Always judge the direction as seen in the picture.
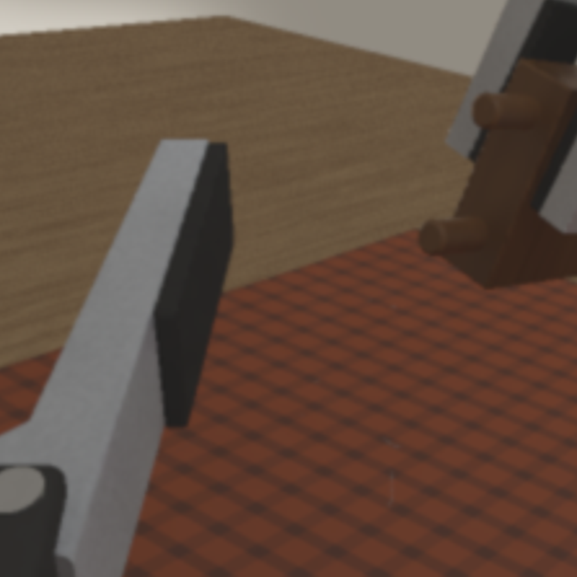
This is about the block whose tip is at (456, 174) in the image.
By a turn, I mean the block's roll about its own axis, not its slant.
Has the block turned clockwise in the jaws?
No
